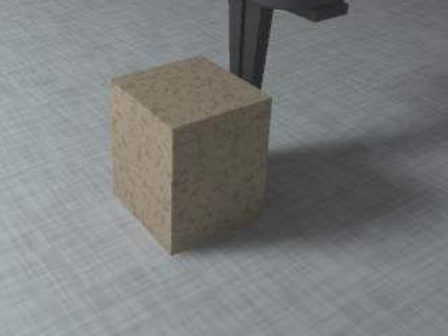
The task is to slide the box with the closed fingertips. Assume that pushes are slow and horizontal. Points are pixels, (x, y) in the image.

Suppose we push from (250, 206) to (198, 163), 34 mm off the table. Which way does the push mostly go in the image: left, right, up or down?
left

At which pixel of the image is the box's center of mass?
(186, 149)

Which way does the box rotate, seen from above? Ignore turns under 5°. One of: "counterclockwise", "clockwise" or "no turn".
no turn
